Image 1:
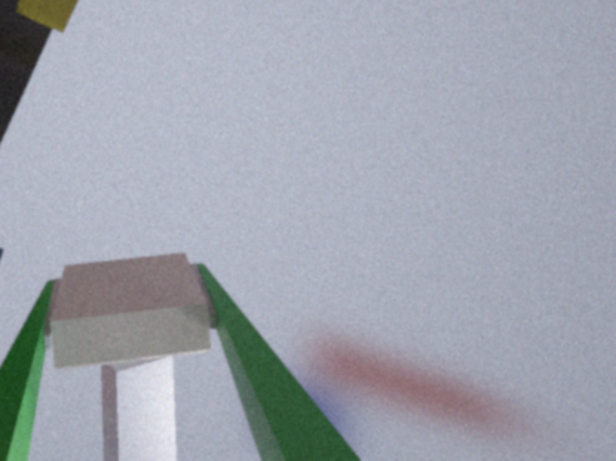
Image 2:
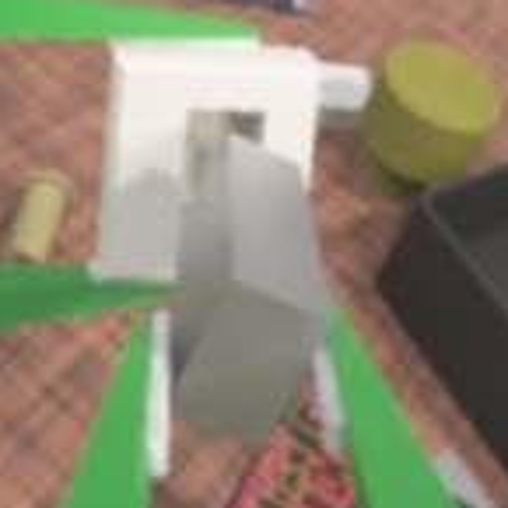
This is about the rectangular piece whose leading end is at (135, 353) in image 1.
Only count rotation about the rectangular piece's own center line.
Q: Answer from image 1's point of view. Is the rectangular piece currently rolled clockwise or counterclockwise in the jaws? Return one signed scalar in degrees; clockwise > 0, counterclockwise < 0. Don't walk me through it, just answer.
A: -31
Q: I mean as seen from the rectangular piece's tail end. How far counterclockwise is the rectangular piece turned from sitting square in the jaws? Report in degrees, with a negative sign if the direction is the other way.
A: -31
